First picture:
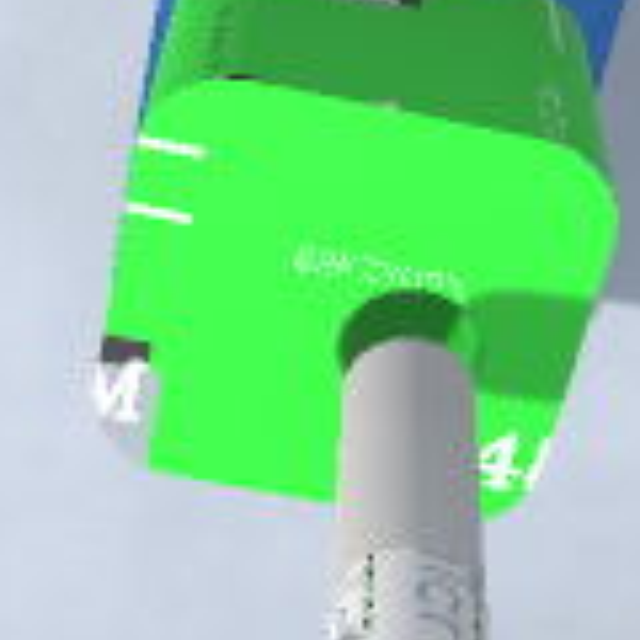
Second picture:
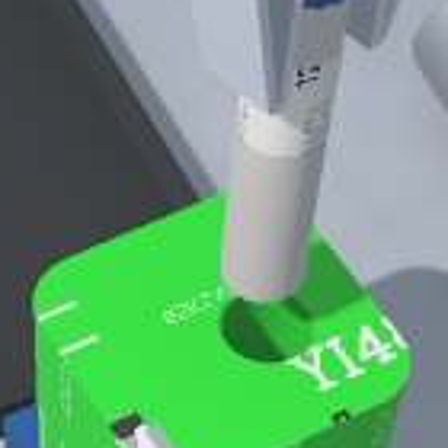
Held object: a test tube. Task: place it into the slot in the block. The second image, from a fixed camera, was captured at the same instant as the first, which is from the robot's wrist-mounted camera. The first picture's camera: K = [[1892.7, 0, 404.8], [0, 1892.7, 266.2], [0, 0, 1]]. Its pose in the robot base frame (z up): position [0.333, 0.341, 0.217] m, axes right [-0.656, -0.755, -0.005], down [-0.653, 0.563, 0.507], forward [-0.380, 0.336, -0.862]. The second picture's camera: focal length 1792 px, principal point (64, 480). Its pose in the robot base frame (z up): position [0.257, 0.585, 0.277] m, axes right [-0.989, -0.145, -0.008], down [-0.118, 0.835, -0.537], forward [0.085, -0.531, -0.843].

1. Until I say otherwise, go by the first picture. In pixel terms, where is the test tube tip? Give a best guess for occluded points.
(409, 388)

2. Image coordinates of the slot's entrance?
(410, 351)

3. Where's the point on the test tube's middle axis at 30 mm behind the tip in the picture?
(408, 588)

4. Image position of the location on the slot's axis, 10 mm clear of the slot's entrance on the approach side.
(410, 407)

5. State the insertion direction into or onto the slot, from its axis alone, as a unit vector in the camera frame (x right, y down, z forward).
[0.01, -0.51, 0.86]

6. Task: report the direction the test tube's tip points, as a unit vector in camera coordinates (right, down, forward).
[0.01, -0.51, 0.86]

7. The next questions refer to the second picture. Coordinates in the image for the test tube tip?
(262, 273)

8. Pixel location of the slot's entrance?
(267, 323)

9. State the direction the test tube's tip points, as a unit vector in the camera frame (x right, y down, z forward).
[0.01, 0.54, 0.84]

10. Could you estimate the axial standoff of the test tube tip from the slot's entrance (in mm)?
10 mm

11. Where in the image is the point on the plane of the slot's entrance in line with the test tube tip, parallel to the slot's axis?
(256, 314)

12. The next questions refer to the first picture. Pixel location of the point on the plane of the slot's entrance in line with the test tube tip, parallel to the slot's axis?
(409, 331)

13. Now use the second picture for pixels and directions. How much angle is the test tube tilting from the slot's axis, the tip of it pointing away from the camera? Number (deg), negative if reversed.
0

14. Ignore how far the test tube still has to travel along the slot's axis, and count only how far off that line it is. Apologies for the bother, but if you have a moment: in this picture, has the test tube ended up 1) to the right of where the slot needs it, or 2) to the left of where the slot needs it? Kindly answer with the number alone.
2

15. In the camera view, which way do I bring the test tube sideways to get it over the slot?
To the right

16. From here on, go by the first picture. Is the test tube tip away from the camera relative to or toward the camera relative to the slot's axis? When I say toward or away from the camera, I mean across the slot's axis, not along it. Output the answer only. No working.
Toward

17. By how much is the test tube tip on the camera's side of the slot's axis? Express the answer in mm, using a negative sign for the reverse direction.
+2
